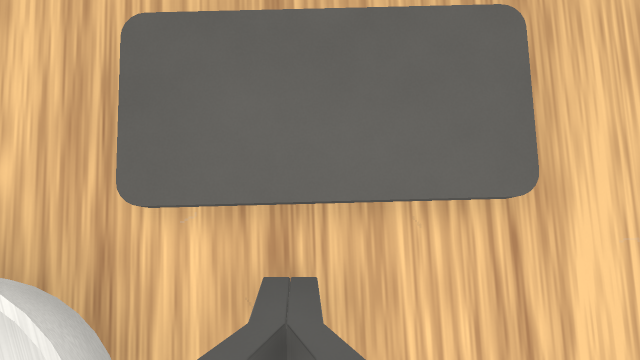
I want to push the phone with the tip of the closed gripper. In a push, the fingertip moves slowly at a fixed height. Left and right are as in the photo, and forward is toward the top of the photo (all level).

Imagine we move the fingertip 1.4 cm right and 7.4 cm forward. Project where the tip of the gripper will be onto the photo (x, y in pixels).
(329, 94)

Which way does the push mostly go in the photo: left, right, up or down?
up

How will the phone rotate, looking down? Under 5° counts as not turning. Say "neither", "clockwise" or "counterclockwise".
neither
